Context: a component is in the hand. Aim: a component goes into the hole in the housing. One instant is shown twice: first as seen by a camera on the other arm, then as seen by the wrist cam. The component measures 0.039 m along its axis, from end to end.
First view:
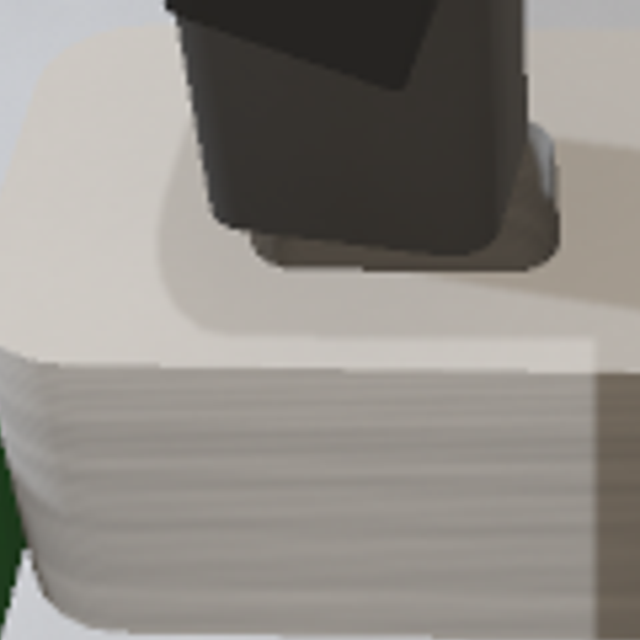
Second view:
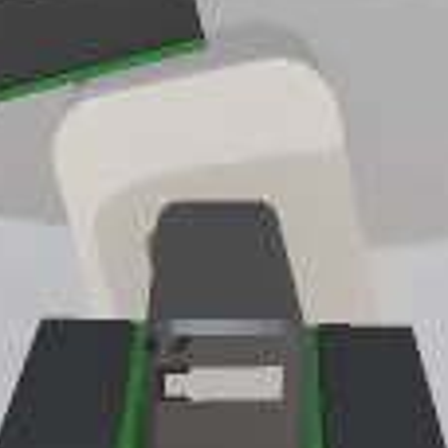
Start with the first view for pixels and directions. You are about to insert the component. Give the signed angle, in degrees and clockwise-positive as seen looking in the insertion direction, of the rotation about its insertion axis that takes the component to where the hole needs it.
-12.4°
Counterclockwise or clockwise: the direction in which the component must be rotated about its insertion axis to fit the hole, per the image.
counterclockwise
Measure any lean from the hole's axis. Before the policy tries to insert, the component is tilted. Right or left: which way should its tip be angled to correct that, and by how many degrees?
Left, 3.2 degrees
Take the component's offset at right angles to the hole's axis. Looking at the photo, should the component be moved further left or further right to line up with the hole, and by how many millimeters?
Further right, 2.0 mm
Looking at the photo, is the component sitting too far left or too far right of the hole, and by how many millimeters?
Too far left, 2.0 mm
